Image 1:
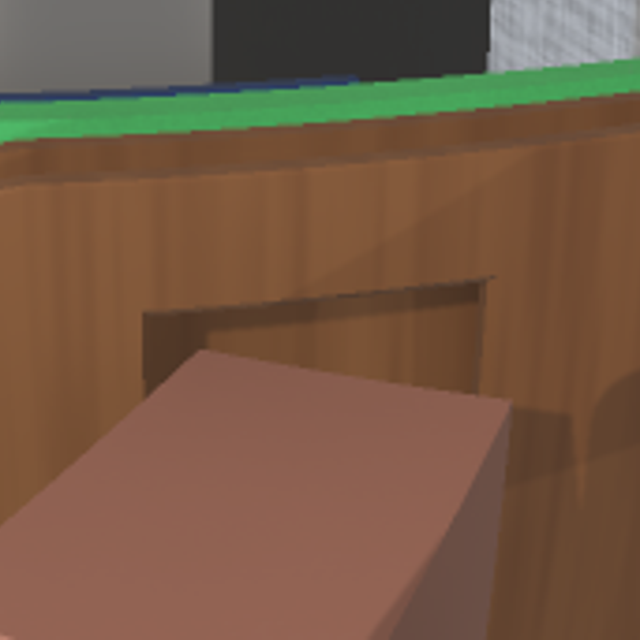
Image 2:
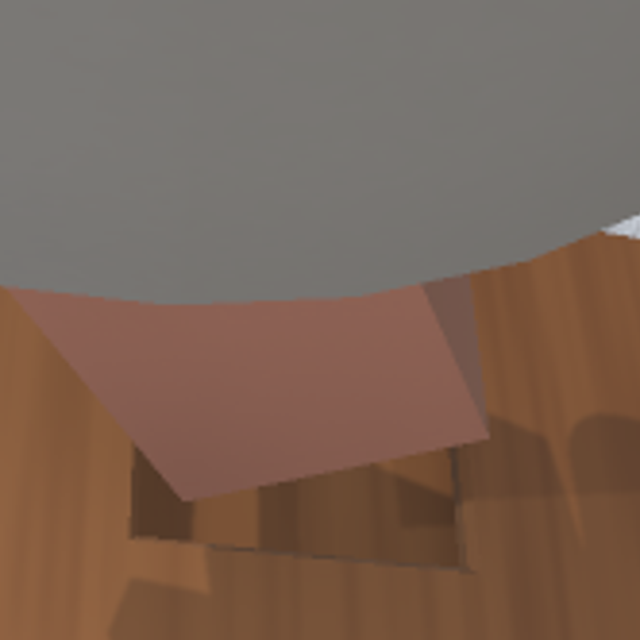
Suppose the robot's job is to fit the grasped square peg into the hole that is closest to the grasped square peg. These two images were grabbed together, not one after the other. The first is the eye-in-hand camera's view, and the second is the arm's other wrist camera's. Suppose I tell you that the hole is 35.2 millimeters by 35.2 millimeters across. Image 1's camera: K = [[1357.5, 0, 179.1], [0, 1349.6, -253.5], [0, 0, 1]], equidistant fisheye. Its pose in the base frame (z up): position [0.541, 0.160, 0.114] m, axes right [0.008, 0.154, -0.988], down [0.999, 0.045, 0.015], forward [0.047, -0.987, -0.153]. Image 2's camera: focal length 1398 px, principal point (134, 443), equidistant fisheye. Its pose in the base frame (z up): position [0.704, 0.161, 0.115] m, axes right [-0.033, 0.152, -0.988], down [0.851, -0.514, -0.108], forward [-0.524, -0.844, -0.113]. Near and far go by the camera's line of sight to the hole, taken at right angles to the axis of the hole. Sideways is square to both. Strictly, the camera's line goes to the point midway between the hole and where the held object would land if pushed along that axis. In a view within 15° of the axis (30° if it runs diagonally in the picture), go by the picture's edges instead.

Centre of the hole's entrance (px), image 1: (321, 448)
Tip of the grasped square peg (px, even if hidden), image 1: (346, 506)
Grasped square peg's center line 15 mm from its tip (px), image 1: (290, 586)
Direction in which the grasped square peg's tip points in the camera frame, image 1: [0.43, -0.01, 0.90]
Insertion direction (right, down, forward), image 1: [-0.15, -0.05, 0.99]
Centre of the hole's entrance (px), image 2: (305, 404)
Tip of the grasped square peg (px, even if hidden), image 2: (329, 346)
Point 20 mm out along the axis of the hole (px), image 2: (356, 293)
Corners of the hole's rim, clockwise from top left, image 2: (149, 257), (443, 296), (471, 564), (139, 532)
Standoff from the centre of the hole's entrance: 11 mm
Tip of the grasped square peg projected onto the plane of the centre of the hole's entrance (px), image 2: (301, 405)
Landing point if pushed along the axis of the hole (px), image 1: (318, 450)
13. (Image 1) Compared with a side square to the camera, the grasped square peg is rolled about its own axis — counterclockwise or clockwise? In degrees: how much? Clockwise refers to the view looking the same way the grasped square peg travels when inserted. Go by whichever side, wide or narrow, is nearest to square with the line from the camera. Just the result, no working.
25° counterclockwise
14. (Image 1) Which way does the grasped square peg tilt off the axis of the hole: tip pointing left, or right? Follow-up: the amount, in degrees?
30° right
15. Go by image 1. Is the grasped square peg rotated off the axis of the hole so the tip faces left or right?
Right
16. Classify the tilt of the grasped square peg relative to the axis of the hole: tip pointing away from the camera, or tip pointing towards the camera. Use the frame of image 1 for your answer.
Away
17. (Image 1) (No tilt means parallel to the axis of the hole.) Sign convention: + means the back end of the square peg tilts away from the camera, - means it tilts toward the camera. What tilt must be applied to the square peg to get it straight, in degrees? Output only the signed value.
+17
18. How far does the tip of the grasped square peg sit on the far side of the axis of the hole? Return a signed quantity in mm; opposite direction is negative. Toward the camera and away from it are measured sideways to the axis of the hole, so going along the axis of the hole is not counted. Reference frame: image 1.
0
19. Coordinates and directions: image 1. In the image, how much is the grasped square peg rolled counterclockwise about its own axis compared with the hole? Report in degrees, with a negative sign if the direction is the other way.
0
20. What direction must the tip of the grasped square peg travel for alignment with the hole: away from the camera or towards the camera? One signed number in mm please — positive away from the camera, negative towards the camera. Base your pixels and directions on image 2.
0
